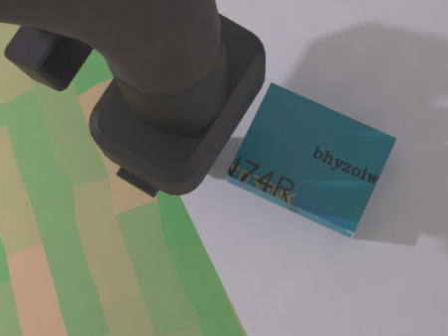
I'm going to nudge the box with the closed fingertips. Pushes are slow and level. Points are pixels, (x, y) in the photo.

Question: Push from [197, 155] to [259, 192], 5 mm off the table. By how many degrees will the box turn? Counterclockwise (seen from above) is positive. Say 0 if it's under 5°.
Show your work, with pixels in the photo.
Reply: In the photo, it goes mostly right.
The center of mass is at [311, 160].
The push's line passes below the center of mass.
Pushing right, below the center of mass, turns it counterclockwise.
Answer: 19
